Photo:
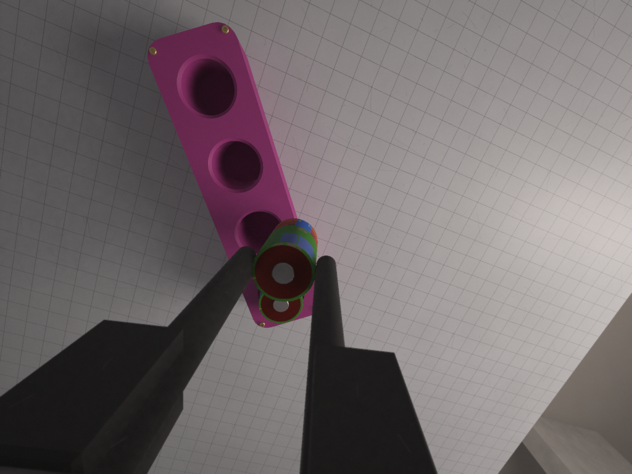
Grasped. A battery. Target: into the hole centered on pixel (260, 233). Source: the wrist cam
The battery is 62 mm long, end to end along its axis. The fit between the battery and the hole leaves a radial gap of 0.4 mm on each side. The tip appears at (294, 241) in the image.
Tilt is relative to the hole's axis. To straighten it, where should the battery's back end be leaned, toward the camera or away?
It should be leaned away from the camera.
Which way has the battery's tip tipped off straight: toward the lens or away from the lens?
Away from the lens, by 2°.
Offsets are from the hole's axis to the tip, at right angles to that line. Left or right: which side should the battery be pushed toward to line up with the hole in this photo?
left
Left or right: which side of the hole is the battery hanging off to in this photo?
right
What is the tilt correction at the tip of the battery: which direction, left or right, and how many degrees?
Left, 7°
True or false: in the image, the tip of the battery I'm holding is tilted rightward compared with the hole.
True
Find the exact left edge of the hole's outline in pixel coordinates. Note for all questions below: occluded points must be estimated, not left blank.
(237, 231)
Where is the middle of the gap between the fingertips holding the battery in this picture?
(286, 265)
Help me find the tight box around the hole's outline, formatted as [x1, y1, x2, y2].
[237, 212, 282, 254]
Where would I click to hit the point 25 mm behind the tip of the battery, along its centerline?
(290, 251)
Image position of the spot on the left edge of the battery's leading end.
(271, 237)
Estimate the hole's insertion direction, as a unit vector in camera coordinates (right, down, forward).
[-0.09, -0.30, 0.95]
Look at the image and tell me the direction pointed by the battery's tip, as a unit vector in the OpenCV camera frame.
[0.02, -0.25, 0.97]
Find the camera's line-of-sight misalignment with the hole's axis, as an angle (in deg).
18 degrees
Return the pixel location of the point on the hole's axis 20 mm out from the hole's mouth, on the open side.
(257, 242)
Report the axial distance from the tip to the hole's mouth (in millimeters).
17 mm
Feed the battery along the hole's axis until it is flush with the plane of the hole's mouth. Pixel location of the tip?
(294, 234)
